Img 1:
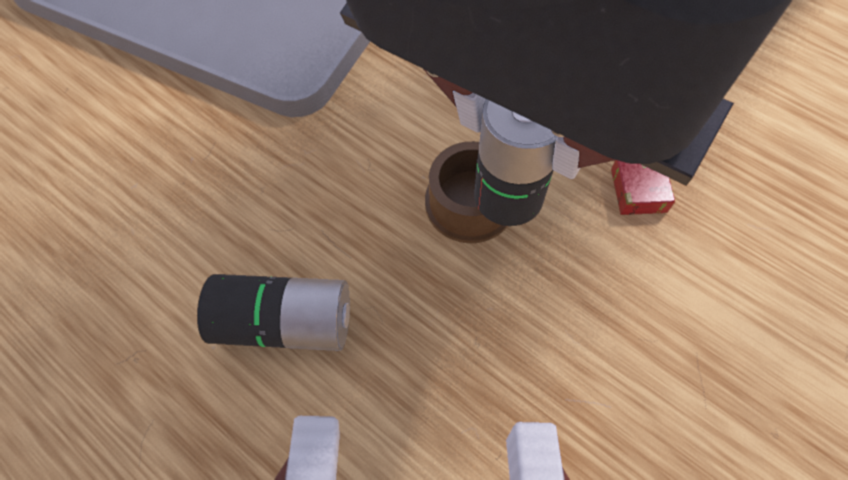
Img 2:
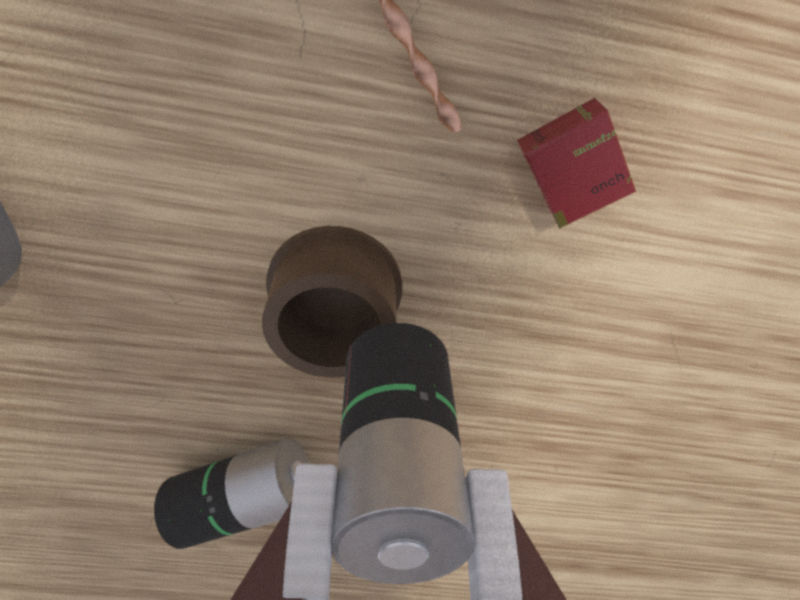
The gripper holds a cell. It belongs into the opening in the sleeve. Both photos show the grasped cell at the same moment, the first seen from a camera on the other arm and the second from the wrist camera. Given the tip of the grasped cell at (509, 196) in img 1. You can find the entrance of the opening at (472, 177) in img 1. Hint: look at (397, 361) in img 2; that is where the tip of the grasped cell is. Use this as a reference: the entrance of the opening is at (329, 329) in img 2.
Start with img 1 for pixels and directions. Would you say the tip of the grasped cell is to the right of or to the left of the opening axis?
right
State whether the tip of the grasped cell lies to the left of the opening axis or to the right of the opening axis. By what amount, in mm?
14.9 mm right
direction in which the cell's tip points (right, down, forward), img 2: [-0.02, -0.60, 0.80]
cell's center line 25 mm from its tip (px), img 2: (399, 439)
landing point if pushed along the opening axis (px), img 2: (397, 343)
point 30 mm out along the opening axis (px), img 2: (318, 418)
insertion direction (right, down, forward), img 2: [-0.02, -0.60, 0.80]
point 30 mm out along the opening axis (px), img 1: (476, 131)
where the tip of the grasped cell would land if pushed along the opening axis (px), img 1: (507, 205)
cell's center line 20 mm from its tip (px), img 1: (514, 166)
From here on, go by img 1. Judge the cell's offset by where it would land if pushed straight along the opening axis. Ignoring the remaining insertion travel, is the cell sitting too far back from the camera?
No.
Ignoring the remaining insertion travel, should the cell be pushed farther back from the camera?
Yes.
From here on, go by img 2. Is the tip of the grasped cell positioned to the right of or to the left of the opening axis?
right
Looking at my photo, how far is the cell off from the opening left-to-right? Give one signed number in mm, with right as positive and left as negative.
+17.7 mm
